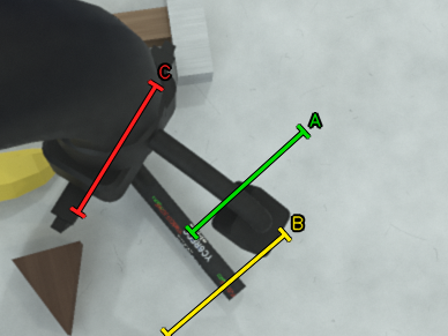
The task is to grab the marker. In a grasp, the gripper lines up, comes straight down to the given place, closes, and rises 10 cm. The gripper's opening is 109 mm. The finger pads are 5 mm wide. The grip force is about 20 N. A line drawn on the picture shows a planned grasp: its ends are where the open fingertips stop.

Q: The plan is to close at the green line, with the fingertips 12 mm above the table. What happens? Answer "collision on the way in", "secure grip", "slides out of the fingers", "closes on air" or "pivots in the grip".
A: collision on the way in
